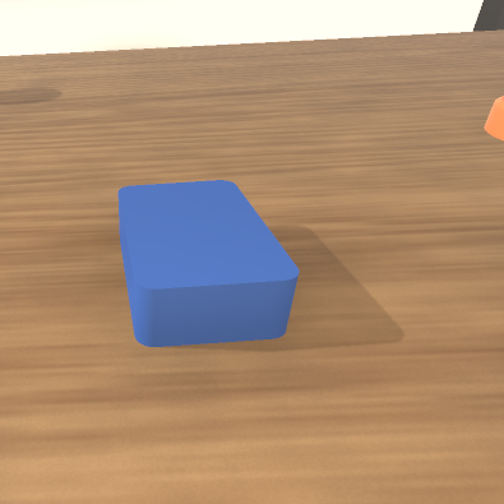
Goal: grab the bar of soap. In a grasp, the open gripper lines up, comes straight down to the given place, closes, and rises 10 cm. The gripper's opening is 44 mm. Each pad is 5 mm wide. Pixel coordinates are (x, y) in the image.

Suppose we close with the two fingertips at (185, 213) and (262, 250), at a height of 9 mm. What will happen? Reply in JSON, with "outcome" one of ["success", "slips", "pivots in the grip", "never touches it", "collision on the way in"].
{"outcome": "collision on the way in"}
